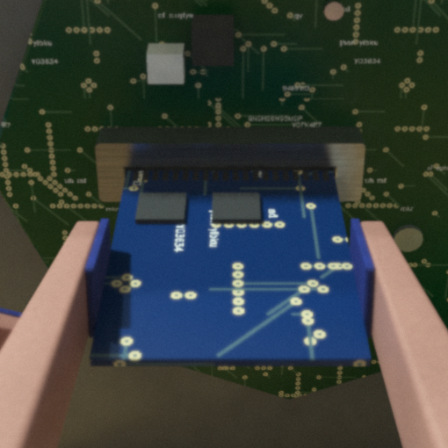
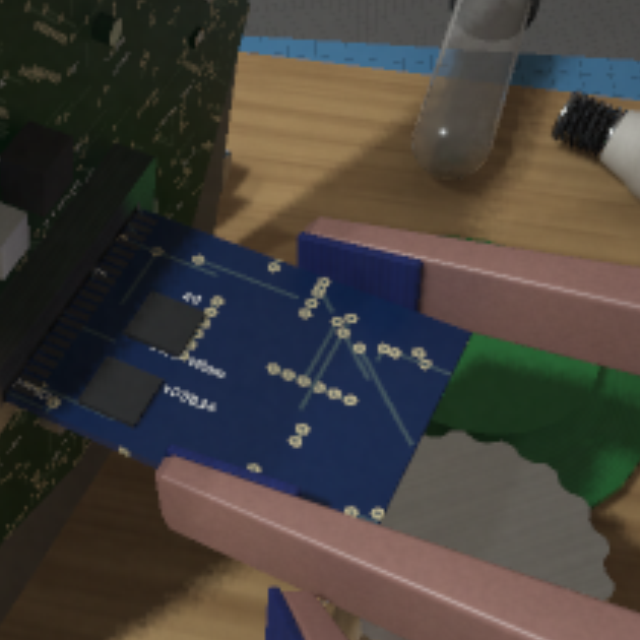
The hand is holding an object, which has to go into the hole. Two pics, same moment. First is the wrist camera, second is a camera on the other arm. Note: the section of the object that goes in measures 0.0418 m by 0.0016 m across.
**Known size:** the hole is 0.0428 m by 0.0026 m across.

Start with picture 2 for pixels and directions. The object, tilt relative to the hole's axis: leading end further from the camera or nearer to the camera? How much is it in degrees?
0 degrees

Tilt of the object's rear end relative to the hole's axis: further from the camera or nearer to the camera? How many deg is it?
0 degrees
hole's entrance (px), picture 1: (230, 173)
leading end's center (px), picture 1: (230, 173)
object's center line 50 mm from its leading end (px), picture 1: (230, 344)
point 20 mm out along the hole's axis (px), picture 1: (230, 230)
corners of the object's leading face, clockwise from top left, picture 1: (127, 170), (332, 170), (332, 177), (128, 177)
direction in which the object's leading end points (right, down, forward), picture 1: [0.00, -0.46, 0.89]
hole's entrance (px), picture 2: (74, 299)
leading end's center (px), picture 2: (75, 299)
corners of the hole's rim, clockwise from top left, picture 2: (139, 202), (138, 214), (2, 404), (1, 394)
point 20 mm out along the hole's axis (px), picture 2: (194, 348)
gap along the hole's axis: 0.2 mm
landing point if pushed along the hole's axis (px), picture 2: (74, 299)
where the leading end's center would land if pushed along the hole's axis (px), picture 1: (230, 173)
